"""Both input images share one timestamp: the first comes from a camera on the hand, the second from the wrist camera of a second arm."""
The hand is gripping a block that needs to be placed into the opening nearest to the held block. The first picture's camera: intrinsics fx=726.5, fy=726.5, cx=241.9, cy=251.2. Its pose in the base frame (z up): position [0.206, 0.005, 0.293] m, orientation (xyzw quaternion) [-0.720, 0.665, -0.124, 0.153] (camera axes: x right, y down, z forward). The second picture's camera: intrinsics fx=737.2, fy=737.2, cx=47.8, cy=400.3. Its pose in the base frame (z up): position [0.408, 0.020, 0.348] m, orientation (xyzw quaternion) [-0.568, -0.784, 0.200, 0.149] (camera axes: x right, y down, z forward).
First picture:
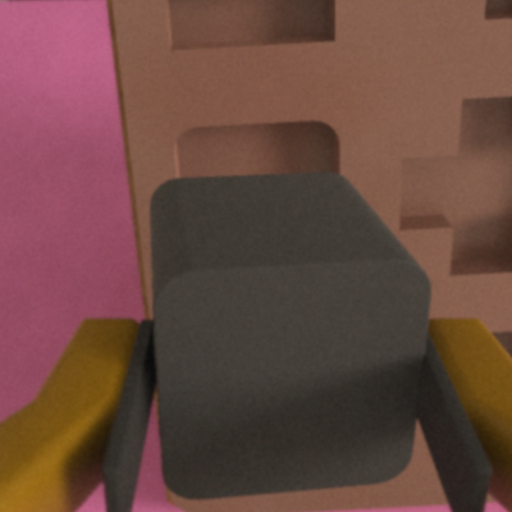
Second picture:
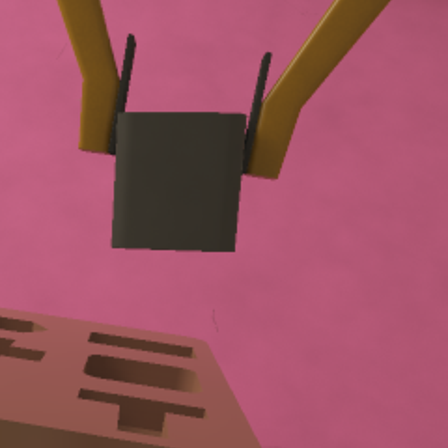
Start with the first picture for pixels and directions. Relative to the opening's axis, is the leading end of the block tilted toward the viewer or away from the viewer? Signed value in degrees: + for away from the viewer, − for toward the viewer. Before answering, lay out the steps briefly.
If it were straight, the block would be seen about 25° from end-on
It's seen about 26° from end-on
Its tail end leans 26 - 25 = 1° away from the viewer, so its leading end points toward the viewer
Answer: -1
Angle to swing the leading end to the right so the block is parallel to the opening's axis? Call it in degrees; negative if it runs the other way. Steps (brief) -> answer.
Leading end at [253, 270]
30 mm back along its center line: [283, 359]
If it were straight, that would be at [260, 360]
The difference has a component of 22.9 px to the right
At about 7.09 px/mm, that's 22.9 / 7.09 = 3.2 mm
Its tail end leans asin(3.2 / 30) = 6° that way, so its leading end points to the left
Answer: 6
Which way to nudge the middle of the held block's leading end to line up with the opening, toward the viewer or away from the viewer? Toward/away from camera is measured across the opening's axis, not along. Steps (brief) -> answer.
The first picture: leading end at [253, 270], opening at [259, 202]
The second picture: leading end at [172, 248], opening at [142, 372]
Let g be the gap along the axis, d the offset away from the first picture's camera, and s the offset to the right in the first picture
s ≈ -2.5 mm
In the first picture it looks 11.8 mm out along the axis: 0.34 g + 0.94 d + 0.02 s = 11.8
In the second picture it looks 39.2 mm out along the axis: 0.98 g + 0.2 d - 0.02 s = 39.2
Solving: g = 40.4 mm, d = -2.0 mm
Answer: Away
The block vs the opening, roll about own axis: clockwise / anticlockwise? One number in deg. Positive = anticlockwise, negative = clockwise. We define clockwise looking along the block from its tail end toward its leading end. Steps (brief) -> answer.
Across its leading end, its midline runs from [153, 275] to [350, 264]
Matched to the opening, that would run from [153, 280] to [350, 260]
So it's rolled about 3° clockwise
Answer: -3
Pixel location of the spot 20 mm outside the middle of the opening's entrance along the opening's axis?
[263, 236]
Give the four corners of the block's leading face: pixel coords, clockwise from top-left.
[147, 178], [357, 170], [345, 349], [157, 362]
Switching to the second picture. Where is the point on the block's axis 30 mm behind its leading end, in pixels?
[179, 145]
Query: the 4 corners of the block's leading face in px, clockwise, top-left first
[109, 248], [119, 244], [228, 248], [236, 252]
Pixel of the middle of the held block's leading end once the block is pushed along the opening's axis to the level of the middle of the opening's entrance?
[150, 374]
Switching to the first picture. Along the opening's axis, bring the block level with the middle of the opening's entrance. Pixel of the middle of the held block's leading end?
[247, 195]
